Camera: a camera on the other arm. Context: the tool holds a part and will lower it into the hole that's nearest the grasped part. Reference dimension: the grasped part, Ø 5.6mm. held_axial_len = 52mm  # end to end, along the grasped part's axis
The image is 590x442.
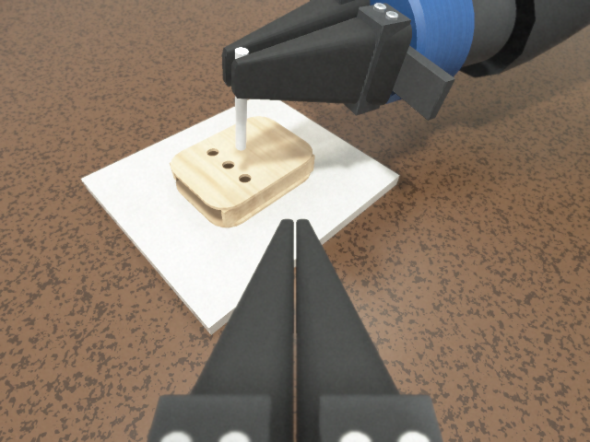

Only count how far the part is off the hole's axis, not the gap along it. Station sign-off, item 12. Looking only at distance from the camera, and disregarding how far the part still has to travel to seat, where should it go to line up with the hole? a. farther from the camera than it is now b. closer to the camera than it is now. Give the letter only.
b
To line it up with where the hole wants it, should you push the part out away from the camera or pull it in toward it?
Pull in
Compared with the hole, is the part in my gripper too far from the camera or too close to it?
It's too far from the camera.
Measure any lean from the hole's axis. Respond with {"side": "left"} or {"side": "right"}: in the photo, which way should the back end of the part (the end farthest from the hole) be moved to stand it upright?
{"side": "left"}
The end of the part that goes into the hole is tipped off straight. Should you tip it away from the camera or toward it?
toward
